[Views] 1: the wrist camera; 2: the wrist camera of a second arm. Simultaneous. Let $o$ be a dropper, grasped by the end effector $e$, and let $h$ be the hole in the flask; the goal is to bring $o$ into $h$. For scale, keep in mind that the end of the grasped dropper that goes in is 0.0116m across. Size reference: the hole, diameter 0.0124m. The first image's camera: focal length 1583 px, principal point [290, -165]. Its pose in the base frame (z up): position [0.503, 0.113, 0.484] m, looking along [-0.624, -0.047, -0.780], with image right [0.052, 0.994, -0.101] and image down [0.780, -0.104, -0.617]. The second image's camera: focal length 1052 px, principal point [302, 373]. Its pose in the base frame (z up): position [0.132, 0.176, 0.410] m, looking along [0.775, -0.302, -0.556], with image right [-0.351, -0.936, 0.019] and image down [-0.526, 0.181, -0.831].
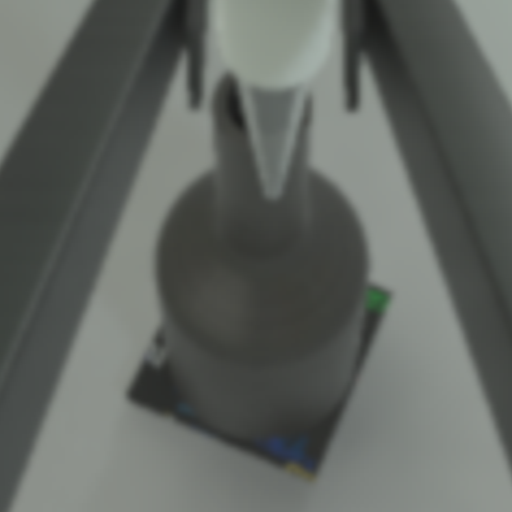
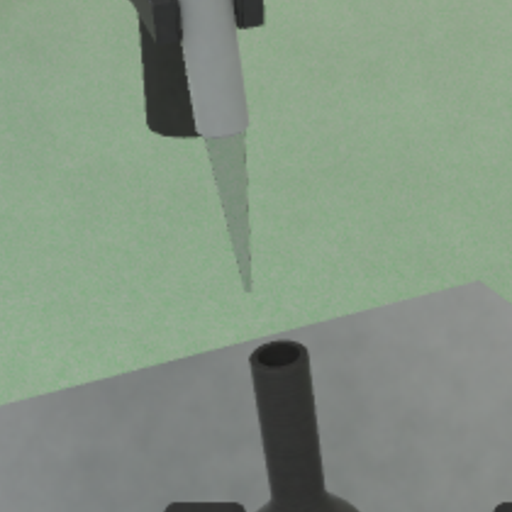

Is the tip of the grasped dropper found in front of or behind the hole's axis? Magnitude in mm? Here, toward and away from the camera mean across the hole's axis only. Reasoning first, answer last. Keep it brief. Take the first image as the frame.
The first image: leading end at [272, 192], hole at [261, 102]
The second image: leading end at [248, 291], hole at [278, 355]
Let g be the gap along the axis, d the offset away from the first image's camera, and s the offset to the right in the first image
s ≈ 1.8 mm
In the first image it looks -13.8 mm out along the axis: 0.43 g + 0.9 d - 0.01 s = -13.8
In the second image it looks 20.1 mm out along the axis: 0.85 g - 0.51 d - 0.11 s = 20.1
Solving: g = 11.4 mm, d = -20.8 mm
=> 20.8 mm in front
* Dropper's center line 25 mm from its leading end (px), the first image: [273, 123]
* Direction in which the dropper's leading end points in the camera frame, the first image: [-0.01, 0.58, 0.82]
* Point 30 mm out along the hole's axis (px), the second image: [265, 261]
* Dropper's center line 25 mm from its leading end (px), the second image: [236, 213]
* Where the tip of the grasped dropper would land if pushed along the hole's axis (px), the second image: [253, 323]
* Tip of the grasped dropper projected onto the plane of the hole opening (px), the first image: [272, 219]
